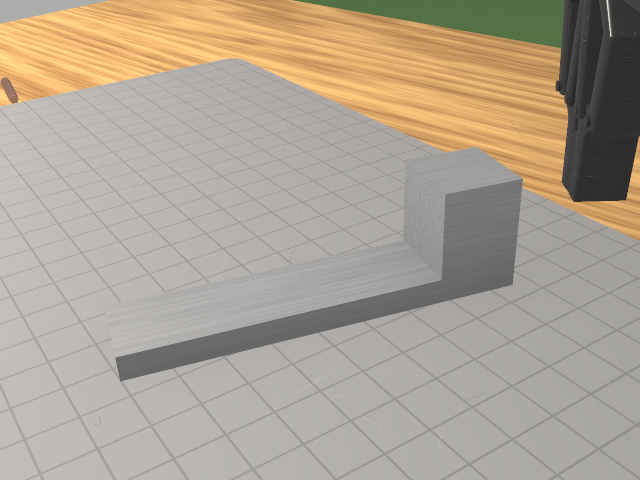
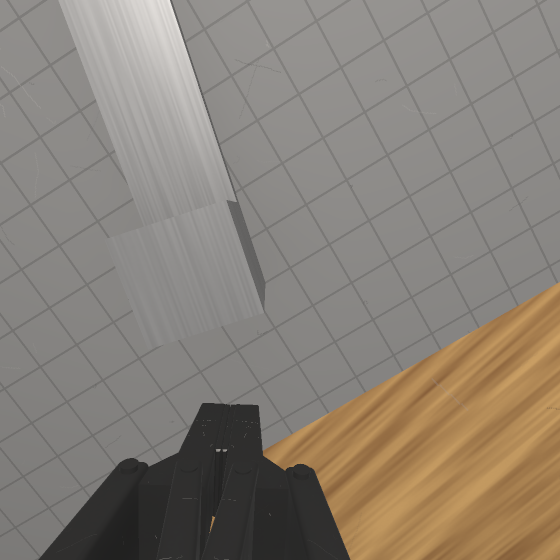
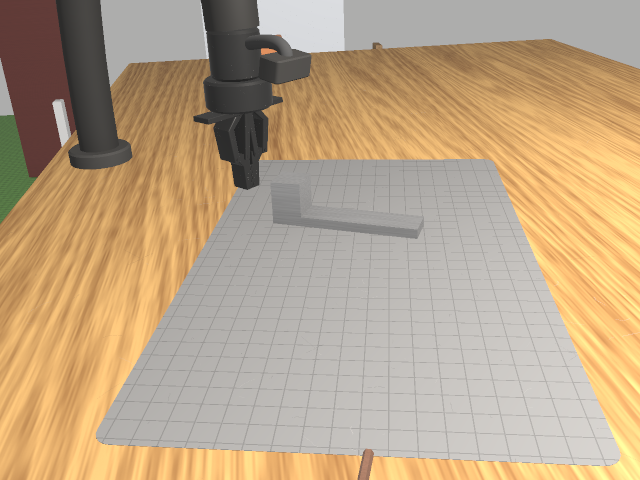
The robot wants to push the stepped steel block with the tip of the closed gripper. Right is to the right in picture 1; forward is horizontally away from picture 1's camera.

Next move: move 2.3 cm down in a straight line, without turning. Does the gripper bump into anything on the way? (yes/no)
no
